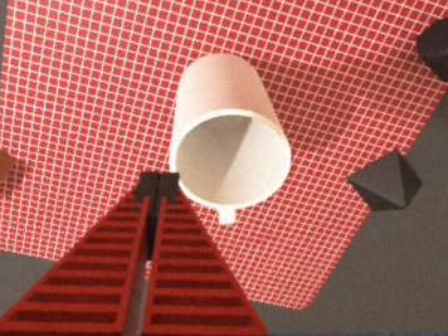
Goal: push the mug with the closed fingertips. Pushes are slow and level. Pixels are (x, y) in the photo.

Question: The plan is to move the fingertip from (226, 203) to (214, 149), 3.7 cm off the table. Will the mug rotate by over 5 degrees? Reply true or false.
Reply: true

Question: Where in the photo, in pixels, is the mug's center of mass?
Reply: (223, 123)

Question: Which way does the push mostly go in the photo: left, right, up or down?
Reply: up
